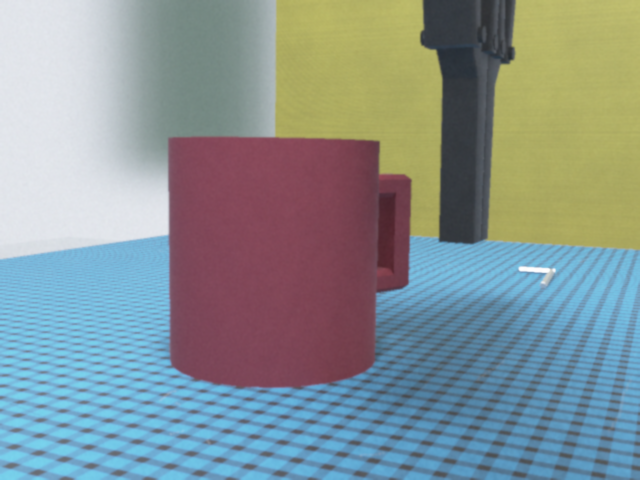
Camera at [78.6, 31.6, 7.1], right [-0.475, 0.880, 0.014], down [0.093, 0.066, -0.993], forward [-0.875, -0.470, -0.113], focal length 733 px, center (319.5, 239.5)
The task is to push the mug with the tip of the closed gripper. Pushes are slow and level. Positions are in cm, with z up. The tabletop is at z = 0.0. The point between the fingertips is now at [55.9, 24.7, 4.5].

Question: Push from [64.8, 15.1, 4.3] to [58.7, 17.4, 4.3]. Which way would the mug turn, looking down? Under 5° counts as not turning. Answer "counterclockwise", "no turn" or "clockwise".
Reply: no turn
